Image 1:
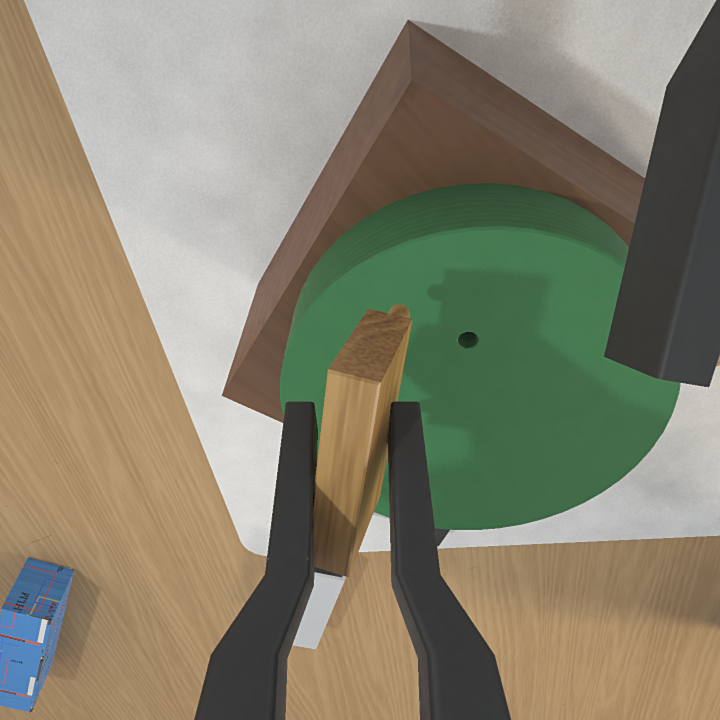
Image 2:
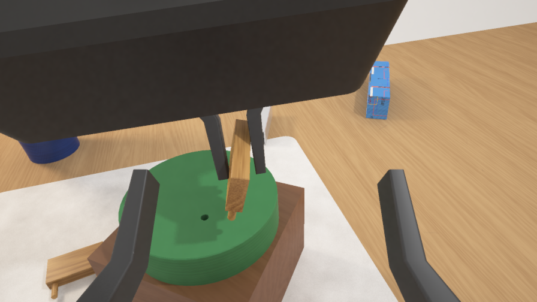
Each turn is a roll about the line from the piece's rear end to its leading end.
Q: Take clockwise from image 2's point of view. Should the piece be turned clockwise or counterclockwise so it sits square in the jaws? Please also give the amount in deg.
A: 7 degrees counterclockwise

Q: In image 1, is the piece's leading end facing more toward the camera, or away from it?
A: Away

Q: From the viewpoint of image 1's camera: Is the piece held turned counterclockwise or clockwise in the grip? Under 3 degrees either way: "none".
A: Clockwise

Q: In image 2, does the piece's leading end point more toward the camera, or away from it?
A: Away
